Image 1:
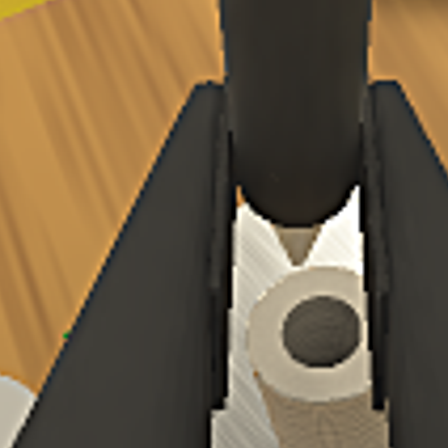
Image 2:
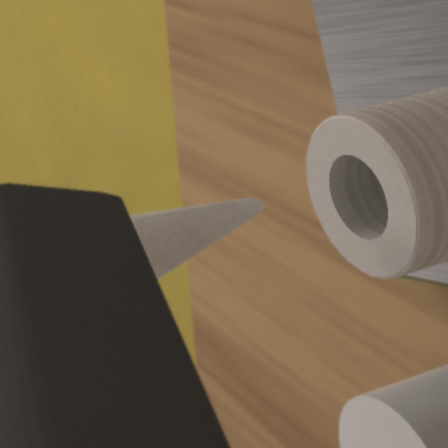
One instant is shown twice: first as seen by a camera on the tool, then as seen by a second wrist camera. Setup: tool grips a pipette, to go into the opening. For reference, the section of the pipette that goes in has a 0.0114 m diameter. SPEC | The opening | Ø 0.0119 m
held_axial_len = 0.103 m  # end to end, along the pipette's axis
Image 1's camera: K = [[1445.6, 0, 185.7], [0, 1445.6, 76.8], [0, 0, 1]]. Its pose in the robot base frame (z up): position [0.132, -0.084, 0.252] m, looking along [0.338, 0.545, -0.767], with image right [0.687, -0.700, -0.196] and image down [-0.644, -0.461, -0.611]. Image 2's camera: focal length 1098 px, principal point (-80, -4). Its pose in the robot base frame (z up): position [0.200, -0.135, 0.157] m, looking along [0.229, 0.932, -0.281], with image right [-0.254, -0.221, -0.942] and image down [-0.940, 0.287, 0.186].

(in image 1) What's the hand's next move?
Tilt the pipette's back end 4.9° left and 12.4° to the far side, pivoting on its tip. Shift the pipette 0.7 mm right and 5.1 mm to the near side. Then slide it straight in.

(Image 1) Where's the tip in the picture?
(297, 259)

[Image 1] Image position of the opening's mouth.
(321, 331)

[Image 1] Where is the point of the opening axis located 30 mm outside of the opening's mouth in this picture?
(293, 222)

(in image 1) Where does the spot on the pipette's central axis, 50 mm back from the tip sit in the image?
(296, 105)

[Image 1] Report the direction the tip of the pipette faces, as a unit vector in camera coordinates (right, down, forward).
[0.07, 0.46, 0.89]

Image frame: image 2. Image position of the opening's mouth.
(357, 197)

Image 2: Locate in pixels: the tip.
(256, 205)

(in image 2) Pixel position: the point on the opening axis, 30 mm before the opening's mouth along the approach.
(166, 251)

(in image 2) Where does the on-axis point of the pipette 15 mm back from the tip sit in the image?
(176, 235)

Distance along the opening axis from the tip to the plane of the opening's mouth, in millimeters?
12.6 mm

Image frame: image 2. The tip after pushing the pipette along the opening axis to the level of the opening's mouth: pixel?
(332, 183)

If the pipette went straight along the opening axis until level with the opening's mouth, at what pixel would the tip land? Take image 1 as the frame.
(309, 303)

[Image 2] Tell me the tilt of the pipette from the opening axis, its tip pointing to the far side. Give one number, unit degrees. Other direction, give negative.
12.8

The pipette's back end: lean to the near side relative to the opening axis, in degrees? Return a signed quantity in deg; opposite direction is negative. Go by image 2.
12.8
